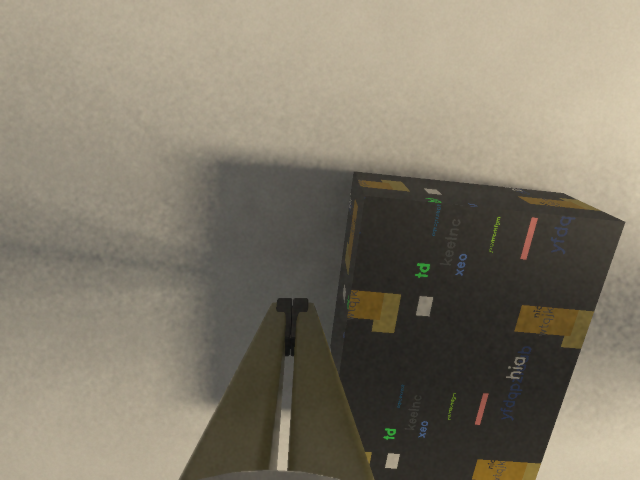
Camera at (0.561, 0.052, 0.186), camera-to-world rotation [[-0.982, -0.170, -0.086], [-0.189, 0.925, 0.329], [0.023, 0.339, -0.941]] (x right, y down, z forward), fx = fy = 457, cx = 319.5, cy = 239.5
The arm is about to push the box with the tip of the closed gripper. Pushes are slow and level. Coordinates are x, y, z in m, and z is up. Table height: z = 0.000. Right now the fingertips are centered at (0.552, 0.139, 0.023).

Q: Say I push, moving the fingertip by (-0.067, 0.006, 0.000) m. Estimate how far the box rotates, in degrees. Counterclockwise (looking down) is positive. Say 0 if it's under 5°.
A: 0

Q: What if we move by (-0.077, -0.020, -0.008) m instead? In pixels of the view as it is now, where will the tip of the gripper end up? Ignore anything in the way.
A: (484, 284)

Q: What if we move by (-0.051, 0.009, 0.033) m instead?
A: (428, 397)

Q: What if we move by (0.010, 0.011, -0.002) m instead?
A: (263, 324)

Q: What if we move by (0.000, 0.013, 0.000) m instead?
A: (287, 334)

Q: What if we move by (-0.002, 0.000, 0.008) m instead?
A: (297, 316)
